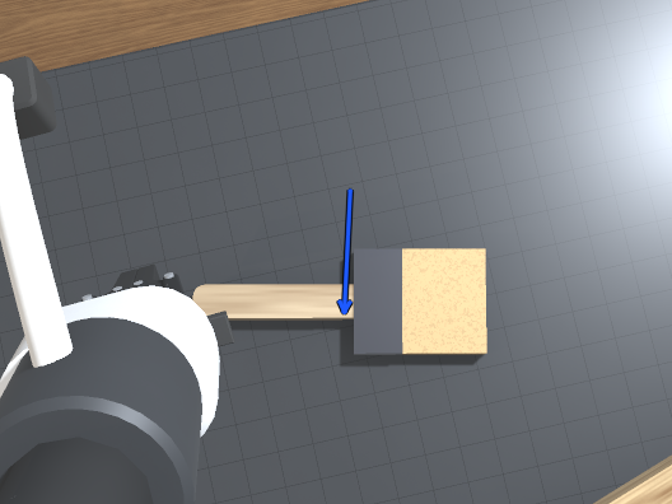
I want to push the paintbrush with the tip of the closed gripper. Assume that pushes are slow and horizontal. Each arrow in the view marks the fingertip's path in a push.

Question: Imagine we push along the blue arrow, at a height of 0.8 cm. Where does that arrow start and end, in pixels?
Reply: From (350, 190) to (344, 312)

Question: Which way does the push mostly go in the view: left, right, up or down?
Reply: down

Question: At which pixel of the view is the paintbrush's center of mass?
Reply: (370, 302)

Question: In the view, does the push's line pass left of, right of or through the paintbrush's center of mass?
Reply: Left of it

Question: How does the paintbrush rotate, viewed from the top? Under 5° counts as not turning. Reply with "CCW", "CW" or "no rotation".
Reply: CCW
